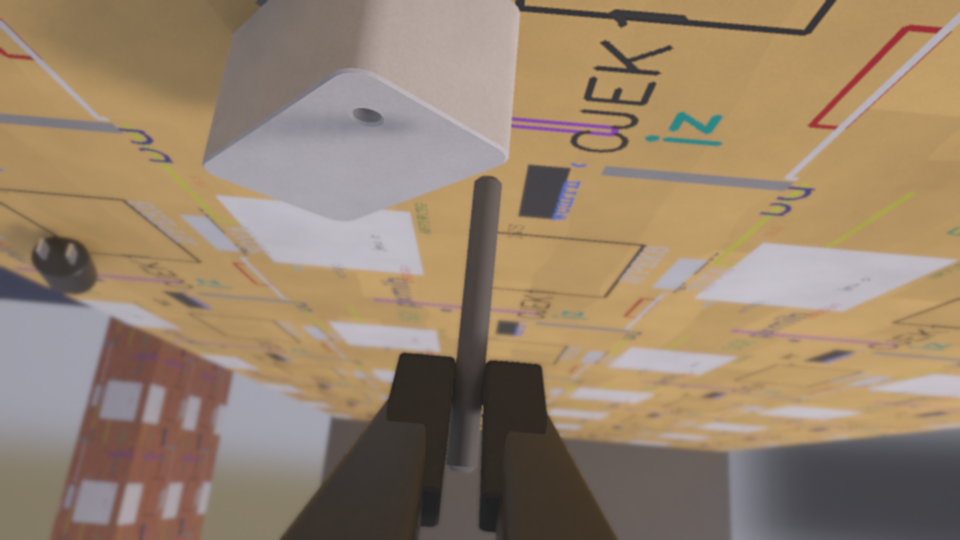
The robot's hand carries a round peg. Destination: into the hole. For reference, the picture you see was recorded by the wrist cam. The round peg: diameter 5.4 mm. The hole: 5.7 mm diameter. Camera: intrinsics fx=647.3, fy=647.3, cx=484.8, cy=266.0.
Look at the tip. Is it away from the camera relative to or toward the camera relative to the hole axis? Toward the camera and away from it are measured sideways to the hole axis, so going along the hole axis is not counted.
toward
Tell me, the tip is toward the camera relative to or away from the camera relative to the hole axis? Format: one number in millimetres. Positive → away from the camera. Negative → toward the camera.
-3.9
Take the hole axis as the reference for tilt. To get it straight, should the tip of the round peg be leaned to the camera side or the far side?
Lean it 5° to the far side.
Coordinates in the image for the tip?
[488, 178]
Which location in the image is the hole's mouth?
[366, 117]
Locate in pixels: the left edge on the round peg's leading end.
[479, 177]
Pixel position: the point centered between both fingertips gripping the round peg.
[469, 373]
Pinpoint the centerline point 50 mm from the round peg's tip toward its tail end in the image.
[462, 451]
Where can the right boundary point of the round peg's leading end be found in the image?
[497, 180]
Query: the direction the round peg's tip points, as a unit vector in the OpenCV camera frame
[0.09, -0.97, 0.23]
